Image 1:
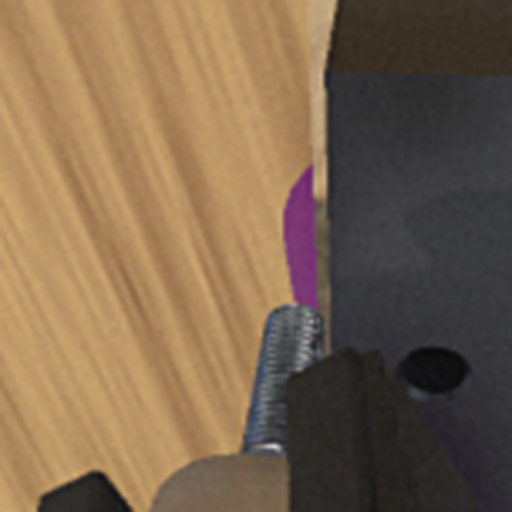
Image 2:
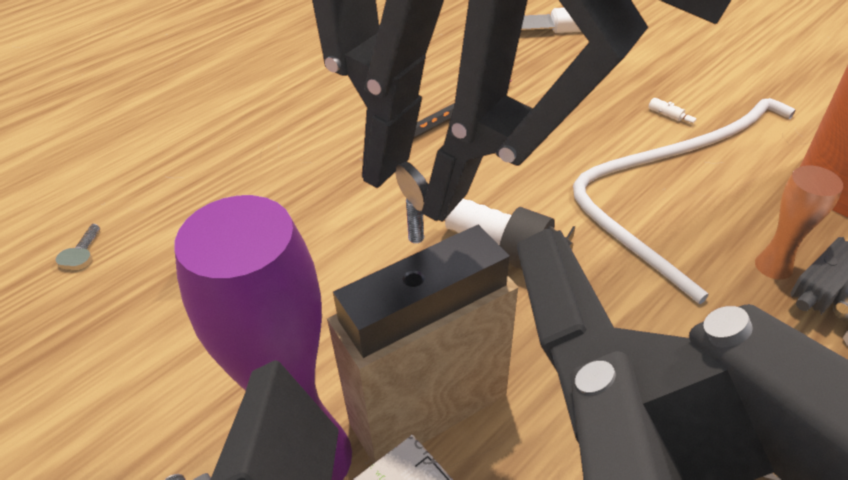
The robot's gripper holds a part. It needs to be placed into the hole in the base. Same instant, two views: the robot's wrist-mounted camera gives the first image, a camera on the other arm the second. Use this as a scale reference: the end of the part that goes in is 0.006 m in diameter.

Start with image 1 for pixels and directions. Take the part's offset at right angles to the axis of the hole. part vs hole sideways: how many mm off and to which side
13.7 mm, left

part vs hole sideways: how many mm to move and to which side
13.7 mm, right

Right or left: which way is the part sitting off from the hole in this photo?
left

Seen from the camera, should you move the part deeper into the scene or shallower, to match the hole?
Deeper

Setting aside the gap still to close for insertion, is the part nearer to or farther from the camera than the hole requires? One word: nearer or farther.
nearer

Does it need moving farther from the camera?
Yes.
